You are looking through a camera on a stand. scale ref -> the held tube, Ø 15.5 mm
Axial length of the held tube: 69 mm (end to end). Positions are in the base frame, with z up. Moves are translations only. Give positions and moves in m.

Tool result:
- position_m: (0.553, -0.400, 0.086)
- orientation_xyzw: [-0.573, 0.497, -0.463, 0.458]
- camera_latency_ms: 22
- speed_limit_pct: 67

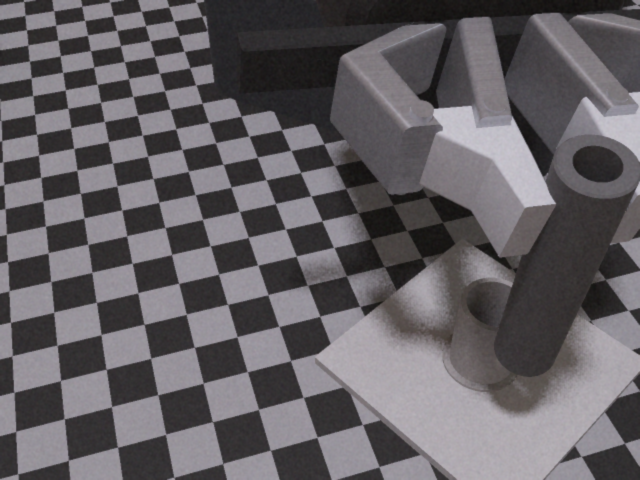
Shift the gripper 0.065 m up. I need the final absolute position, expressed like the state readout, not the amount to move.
(0.553, -0.400, 0.151)
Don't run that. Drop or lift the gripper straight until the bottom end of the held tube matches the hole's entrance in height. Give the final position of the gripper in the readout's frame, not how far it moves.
(0.553, -0.400, 0.083)
